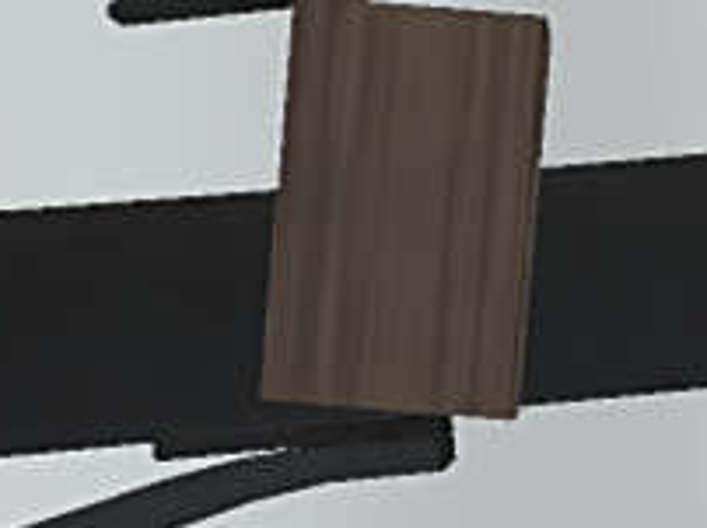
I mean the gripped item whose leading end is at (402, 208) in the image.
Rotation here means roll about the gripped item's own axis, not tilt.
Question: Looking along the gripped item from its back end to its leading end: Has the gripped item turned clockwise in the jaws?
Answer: no
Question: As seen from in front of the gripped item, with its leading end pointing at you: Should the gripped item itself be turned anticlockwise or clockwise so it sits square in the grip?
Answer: anticlockwise
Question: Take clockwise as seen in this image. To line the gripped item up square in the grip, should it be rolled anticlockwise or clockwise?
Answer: anticlockwise
